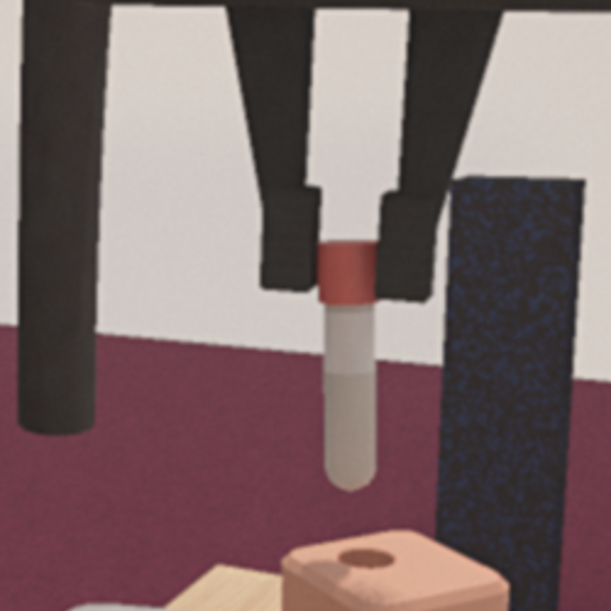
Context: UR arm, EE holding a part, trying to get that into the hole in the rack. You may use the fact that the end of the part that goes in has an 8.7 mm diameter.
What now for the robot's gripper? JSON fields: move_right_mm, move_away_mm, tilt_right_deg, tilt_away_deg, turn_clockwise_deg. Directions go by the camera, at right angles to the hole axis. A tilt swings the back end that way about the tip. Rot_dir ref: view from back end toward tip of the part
{"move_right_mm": 3.1, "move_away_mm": -3.5, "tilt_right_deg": 2, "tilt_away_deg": -2, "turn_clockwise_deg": 0}
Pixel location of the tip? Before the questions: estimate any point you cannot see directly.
(350, 488)
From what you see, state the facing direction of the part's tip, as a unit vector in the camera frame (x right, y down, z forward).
[0.03, 0.99, 0.17]
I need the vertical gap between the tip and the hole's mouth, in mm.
11.3 mm
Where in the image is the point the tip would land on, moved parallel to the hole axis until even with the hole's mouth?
(348, 549)
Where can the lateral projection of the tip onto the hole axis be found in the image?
(368, 495)
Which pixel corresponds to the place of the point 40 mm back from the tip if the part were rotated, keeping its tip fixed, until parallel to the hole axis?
(357, 260)
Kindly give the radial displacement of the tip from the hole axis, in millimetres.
4.7 mm
